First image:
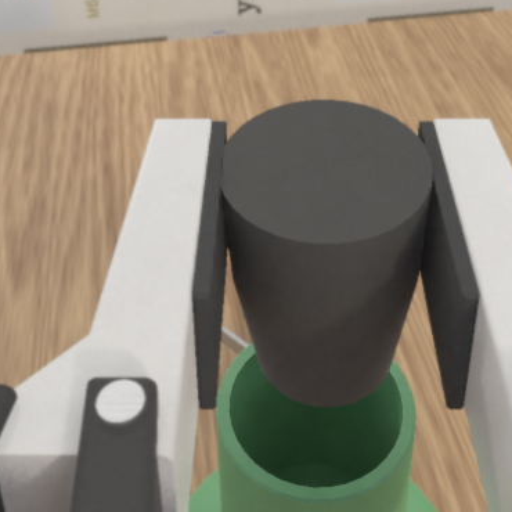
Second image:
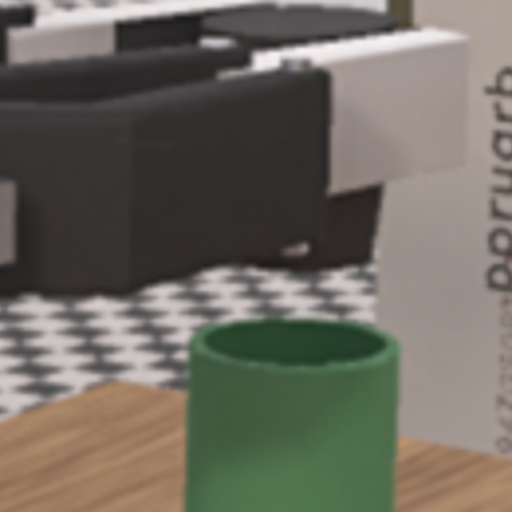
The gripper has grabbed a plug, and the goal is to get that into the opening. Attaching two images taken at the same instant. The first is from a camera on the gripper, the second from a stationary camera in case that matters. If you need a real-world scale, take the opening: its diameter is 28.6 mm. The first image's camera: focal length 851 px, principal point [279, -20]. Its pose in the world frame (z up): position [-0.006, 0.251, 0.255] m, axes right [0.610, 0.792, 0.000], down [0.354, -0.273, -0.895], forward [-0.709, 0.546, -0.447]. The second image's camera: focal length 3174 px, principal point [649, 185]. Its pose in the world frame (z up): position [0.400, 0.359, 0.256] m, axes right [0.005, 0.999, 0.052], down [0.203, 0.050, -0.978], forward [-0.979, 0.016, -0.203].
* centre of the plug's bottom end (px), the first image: [324, 344]
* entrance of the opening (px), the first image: [315, 402]
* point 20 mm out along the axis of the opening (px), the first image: [318, 316]
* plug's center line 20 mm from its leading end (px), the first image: [324, 252]
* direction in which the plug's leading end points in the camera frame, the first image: [0.03, 0.88, 0.48]
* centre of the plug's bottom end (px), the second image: [303, 257]
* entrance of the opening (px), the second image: [294, 341]
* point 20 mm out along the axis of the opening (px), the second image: [298, 215]
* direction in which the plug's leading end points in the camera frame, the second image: [-0.01, 0.98, 0.22]
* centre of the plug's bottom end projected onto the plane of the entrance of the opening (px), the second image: [300, 343]
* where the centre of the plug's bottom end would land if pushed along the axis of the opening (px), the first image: [322, 402]

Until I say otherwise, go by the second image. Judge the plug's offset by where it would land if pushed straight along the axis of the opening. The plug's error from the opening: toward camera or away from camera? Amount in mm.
Toward camera, 0.7 mm.

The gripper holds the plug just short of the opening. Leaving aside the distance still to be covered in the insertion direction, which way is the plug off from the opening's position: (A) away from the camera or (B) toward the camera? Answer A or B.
B

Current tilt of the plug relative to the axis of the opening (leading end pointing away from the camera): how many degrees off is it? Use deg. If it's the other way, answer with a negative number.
+1

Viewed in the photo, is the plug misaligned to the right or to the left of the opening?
Right

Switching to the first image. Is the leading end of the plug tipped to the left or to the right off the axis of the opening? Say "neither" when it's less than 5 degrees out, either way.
neither

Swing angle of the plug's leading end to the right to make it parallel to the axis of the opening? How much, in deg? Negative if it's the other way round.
-1
